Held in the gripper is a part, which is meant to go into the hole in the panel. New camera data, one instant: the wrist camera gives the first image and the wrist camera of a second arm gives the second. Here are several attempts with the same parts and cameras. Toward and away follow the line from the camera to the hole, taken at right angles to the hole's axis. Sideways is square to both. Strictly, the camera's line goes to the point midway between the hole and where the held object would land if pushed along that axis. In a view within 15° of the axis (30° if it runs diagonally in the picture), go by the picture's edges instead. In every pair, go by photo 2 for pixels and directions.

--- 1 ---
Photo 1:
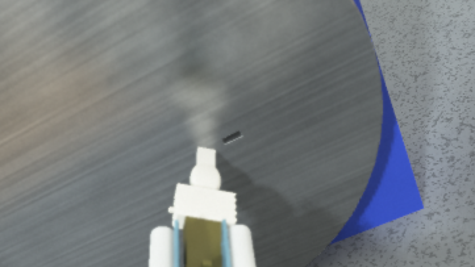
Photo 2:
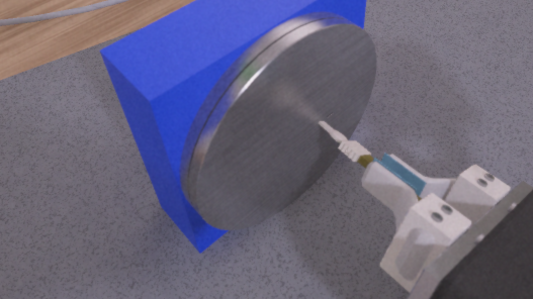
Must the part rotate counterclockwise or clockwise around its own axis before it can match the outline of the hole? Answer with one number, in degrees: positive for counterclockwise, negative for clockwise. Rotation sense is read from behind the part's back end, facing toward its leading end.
39
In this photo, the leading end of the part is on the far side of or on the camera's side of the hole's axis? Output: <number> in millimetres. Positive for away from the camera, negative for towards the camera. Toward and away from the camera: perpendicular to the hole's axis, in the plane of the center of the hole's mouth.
-3.4
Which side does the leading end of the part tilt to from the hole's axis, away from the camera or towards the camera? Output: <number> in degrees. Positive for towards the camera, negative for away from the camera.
-2
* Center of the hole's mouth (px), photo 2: [330, 114]
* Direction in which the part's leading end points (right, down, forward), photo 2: [-0.64, -0.51, 0.57]

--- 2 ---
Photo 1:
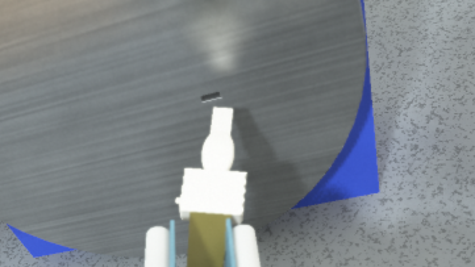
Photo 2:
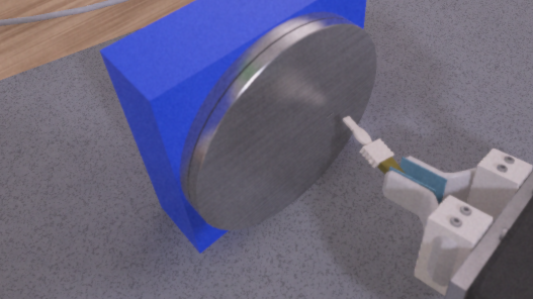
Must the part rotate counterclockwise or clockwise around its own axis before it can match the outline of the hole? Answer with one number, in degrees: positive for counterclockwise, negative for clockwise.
17
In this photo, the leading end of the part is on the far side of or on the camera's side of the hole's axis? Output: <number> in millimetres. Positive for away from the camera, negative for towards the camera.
0.9
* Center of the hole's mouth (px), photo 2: [330, 114]
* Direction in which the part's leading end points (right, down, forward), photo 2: [-0.58, -0.66, 0.48]

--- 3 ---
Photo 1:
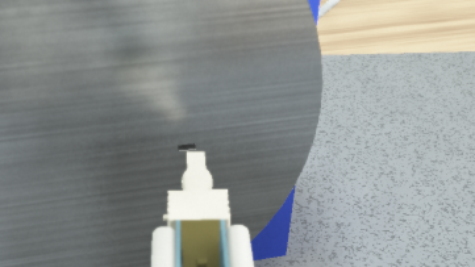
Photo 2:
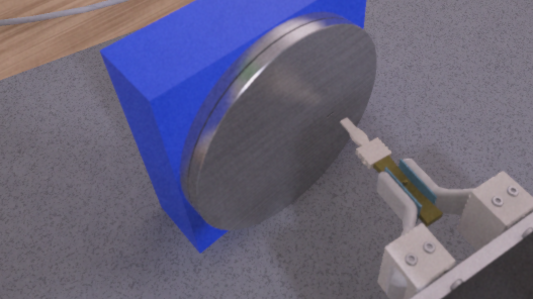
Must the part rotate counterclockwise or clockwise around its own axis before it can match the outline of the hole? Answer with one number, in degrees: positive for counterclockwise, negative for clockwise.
0
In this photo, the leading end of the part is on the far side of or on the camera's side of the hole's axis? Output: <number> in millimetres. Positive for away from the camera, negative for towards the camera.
-2.3
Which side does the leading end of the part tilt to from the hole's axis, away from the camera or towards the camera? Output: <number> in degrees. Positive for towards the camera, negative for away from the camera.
-7
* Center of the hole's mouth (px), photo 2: [330, 114]
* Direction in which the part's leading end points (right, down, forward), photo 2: [-0.51, -0.58, 0.63]

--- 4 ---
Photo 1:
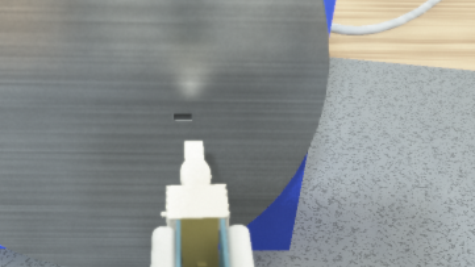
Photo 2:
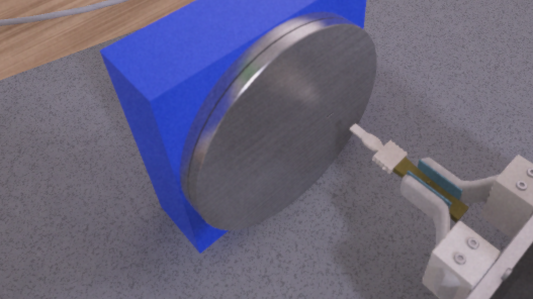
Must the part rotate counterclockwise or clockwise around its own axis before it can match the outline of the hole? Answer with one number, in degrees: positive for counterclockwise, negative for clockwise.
-2
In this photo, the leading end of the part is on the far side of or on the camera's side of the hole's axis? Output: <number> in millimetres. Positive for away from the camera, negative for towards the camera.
1.4
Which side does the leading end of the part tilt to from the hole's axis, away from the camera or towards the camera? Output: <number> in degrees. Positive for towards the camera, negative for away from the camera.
4
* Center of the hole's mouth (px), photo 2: [330, 114]
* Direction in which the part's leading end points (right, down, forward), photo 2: [-0.69, -0.55, 0.48]

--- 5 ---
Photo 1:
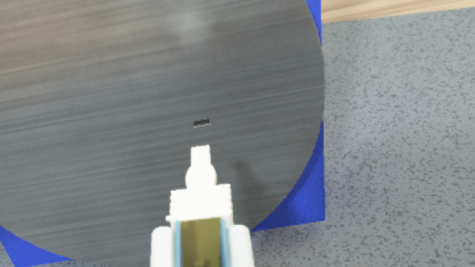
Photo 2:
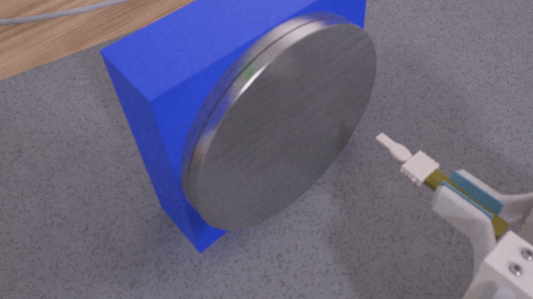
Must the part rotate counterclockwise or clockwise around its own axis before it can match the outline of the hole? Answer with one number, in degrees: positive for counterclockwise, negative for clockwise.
2
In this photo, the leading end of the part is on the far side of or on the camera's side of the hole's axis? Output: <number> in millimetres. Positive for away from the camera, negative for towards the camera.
-7.9
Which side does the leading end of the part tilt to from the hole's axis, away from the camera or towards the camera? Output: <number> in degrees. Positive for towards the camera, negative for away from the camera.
-1
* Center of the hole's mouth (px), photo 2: [330, 114]
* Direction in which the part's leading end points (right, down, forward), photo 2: [-0.65, -0.51, 0.56]

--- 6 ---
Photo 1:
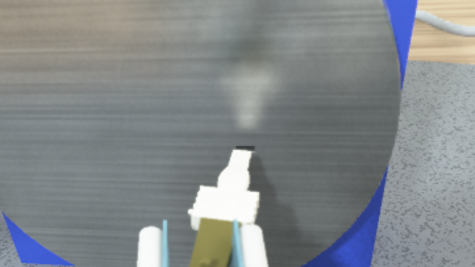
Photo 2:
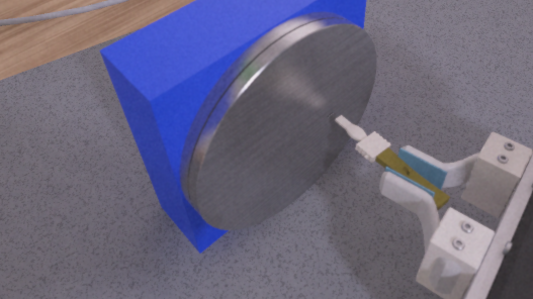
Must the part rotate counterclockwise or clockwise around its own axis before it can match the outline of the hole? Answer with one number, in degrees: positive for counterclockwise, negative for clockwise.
4
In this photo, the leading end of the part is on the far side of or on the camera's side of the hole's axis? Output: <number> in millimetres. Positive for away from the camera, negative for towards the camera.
-1.8
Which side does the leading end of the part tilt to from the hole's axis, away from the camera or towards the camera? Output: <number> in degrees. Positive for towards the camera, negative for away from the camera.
-1
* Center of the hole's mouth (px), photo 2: [330, 114]
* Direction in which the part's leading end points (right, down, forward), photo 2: [-0.64, -0.52, 0.57]
